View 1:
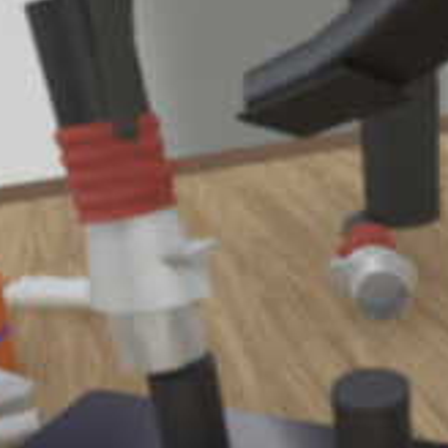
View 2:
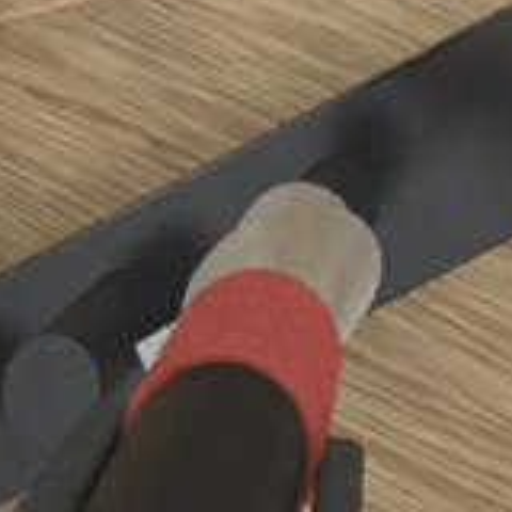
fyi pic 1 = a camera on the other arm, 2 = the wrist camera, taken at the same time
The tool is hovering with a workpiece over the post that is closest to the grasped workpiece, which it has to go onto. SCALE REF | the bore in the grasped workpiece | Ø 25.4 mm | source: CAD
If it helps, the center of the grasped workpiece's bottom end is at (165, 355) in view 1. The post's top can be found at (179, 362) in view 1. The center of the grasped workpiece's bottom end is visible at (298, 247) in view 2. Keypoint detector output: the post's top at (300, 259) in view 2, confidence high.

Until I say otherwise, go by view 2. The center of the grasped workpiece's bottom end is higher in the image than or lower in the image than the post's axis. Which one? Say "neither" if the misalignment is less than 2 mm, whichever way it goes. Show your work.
Leading end at (298, 247), post at (300, 259)
Gap along the axis ≈ 4.1 mm
Pushed straight on, it lands at (303, 240)
Its miss has a component of 19.0 px toward the top of the picture
Scale that way ≈ 4.59 px/mm
Offset = 19.0 / 4.59 = 4.1 mm
=> Higher
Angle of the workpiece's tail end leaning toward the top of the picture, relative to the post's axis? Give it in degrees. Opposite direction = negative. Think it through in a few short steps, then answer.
Leading end at (298, 247)
50 mm back along its center line: (251, 369)
If it were straight, that would be at (218, 363)
The difference has a component of 5.2 px toward the bottom of the picture
At about 6.28 px/mm, that's 5.2 / 6.28 = 0.8 mm
Its tail end leans asin(0.8 / 50) = 1° that way, so its leading end points toward the top of the picture
=> -1
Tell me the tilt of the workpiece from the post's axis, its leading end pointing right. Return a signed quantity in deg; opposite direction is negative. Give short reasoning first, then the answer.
Leading end at (298, 247)
50 mm back along its center line: (251, 369)
If it were straight, that would be at (218, 363)
The difference has a component of 32.6 px right
At about 5.62 px/mm, that's 32.6 / 5.62 = 5.8 mm
Its tail end leans asin(5.8 / 50) = 7° that way, so its leading end points left
=> -7
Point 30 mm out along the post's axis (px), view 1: (161, 277)
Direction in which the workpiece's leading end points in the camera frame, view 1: [0.15, 0.91, 0.39]
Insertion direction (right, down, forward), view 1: [0.09, 0.87, 0.48]
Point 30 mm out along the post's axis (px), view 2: (258, 321)
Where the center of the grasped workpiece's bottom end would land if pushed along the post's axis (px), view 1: (167, 366)
